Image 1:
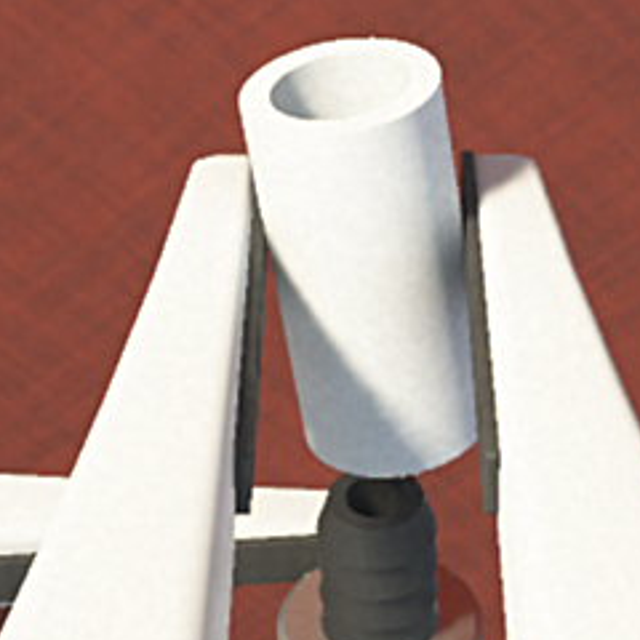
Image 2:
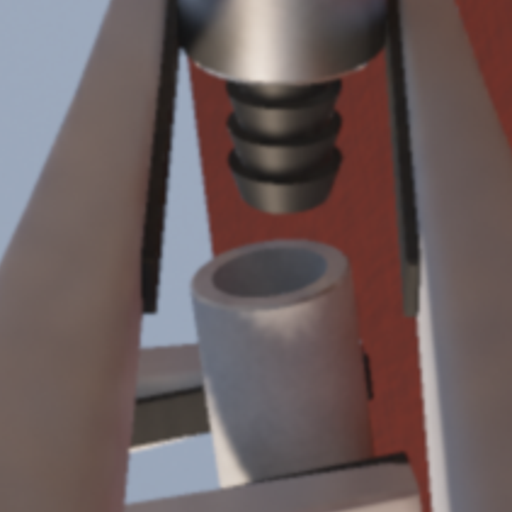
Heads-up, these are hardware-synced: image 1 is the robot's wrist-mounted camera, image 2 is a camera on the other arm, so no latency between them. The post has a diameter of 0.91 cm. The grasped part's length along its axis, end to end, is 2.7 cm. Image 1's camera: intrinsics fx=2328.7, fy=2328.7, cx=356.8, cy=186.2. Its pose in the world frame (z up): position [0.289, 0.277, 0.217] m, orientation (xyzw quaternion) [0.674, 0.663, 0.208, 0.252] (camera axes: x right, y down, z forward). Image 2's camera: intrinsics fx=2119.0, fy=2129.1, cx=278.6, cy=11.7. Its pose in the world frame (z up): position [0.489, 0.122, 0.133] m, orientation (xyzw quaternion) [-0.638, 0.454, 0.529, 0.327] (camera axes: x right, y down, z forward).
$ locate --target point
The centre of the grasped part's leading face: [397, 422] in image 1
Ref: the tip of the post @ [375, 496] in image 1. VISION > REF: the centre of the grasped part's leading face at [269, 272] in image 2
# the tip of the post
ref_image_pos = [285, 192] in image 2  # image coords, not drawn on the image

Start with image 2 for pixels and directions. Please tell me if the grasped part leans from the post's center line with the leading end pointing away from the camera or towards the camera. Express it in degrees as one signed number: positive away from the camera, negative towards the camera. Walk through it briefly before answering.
Leading end at [269, 272]
10 mm back along its center line: [285, 382]
If it were straight, that would be at [271, 377]
The difference has a component of 6.6 px towards the camera
At about 6.62 px/mm, that's 6.6 / 6.62 = 1.0 mm
Its back end leans asin(1.0 / 10) = 6° that way, so its leading end points away from the camera
=> 6

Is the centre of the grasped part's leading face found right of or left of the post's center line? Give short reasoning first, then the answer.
Leading end at [269, 272], post at [285, 192]
Gap along the axis ≈ 8.1 mm
Pushed straight on, it lands at [267, 183]
Its miss has a component of 17.4 px left
Scale that way ≈ 12.56 px/mm
Offset = 17.4 / 12.56 = 1.4 mm
=> left

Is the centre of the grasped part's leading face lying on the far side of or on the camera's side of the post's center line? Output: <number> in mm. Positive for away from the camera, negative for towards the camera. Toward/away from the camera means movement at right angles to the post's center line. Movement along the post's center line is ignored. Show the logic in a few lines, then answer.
Image 2: leading end at [269, 272], post at [285, 192]
Image 1: leading end at [397, 422], post at [375, 496]
Let g be the gap along the axis, d the offset away from image 2's camera, and s the offset to the right in image 2
s ≈ -1.4 mm
In image 2 it looks 6.4 mm out along the axis: 0.89 g - 0.46 d = 6.4
In image 1 it looks 1.8 mm across the axis (right is positive): 0.99 d - 0.15 s = 1.8
Solving: g = 8.0 mm, d = 1.6 mm
=> 1.6

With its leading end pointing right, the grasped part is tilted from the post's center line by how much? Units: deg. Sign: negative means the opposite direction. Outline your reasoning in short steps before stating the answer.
Leading end at [269, 272]
10 mm back along its center line: [285, 382]
If it were straight, that would be at [271, 377]
The difference has a component of 13.7 px right
At about 12.04 px/mm, that's 13.7 / 12.04 = 1.1 mm
Its back end leans asin(1.1 / 10) = 6° that way, so its leading end points left
=> -6
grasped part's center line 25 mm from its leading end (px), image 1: [344, 116]
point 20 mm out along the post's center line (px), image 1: [367, 281]
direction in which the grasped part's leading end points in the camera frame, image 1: [0.15, 0.86, 0.49]
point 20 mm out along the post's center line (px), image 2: [288, 407]
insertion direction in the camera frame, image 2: [-0.01, -0.92, -0.39]
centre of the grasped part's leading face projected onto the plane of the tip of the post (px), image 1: [400, 506]
